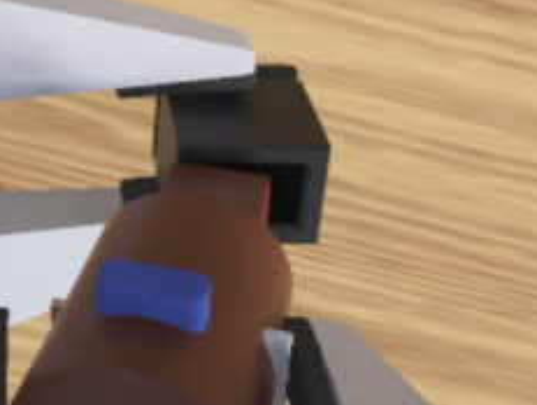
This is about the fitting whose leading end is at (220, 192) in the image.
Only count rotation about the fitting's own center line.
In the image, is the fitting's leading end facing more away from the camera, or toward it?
Away
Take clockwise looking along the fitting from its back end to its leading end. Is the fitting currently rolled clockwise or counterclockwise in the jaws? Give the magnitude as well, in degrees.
Counterclockwise, 3 deg
